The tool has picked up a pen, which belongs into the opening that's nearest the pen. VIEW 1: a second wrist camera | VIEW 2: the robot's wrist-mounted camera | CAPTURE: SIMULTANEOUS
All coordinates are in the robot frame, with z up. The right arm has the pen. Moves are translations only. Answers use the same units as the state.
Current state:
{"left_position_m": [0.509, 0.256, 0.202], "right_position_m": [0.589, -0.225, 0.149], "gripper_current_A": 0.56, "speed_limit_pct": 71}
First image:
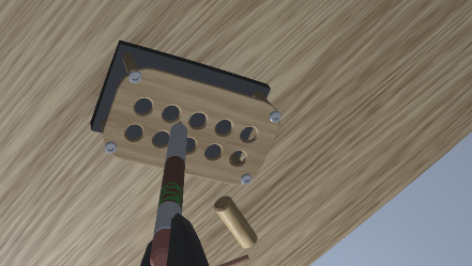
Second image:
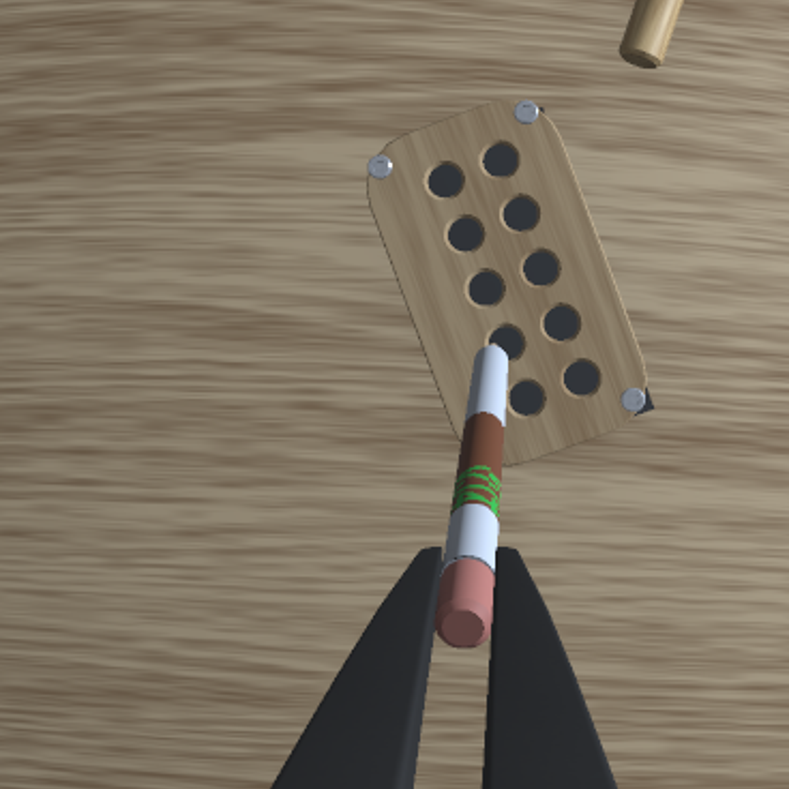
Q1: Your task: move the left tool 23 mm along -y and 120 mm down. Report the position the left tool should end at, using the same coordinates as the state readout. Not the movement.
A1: [0.509, 0.233, 0.082]
